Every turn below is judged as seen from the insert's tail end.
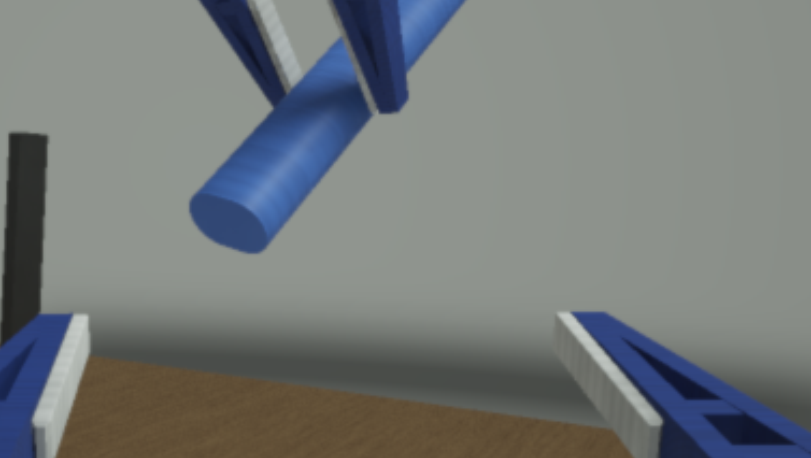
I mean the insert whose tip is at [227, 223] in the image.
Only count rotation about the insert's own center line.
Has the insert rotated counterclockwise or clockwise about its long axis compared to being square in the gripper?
Counterclockwise
